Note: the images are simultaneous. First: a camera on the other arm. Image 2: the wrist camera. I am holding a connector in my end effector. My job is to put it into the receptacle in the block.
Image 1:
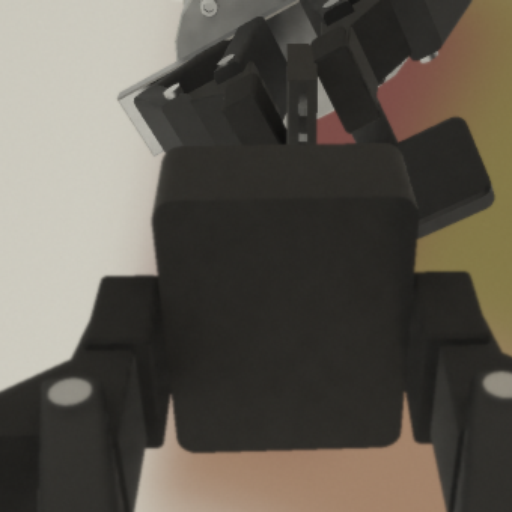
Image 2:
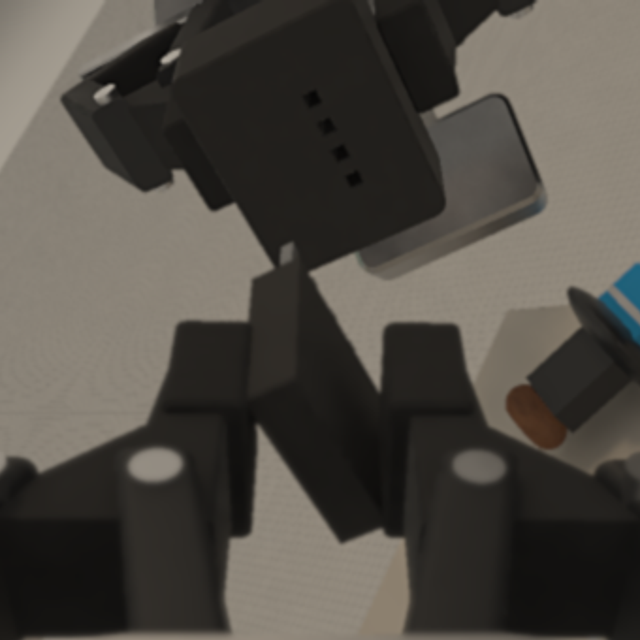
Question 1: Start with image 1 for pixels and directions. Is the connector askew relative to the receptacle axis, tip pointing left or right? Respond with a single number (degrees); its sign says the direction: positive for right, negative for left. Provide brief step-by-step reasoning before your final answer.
Tip at [302, 149]
30 mm back along its center line: [300, 97]
If it were straight, that would be at [297, 93]
The difference has a component of 2.8 px right
At about 4.49 px/mm, that's 2.8 / 4.49 = 0.6 mm
Its rear end leans asin(0.6 / 30) = 1° that way, so its tip points left
So: -1
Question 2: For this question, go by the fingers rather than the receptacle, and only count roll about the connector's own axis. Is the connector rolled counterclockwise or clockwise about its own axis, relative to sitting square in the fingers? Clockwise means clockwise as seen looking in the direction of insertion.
Counterclockwise
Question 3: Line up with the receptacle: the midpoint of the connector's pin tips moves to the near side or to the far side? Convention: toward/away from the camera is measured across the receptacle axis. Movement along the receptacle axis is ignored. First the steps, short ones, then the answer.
Tip at [302, 149], receptacle at [311, 274]
Gap along the axis ≈ 57.5 mm
Pushed straight in, it lands at [318, 310]
Its miss has a component of 36.1 px to the far side
Scale that way ≈ 5.75 px/mm
Offset = 36.1 / 5.75 = 6.3 mm
So: Near side
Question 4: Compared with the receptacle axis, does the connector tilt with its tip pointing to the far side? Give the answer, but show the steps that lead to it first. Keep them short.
Tip at [302, 149]
30 mm back along its center line: [300, 97]
If it were straight, that would be at [297, 93]
The difference has a component of 4.2 px to the far side
At about 4.42 px/mm, that's 4.2 / 4.42 = 1.0 mm
Its rear end leans asin(1.0 / 30) = 2° that way, so its tip points to the near side
So: No
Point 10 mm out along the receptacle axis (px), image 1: [308, 240]
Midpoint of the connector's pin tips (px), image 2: [319, 299]
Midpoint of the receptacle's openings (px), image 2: [333, 140]
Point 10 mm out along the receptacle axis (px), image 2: [333, 168]
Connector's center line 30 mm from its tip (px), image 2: [319, 446]
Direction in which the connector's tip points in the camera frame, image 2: [-0.02, -0.64, 0.76]
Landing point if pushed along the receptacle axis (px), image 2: [322, 104]
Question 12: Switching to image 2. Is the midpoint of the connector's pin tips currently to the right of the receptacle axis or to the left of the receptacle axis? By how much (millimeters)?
Left, 1.8 mm
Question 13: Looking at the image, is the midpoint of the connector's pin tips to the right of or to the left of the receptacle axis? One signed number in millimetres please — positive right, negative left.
-1.8
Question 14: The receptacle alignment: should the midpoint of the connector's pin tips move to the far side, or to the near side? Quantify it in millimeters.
Far side, 6.0 mm
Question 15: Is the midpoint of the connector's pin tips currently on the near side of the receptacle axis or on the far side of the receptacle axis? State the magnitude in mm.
Near side, 6.0 mm
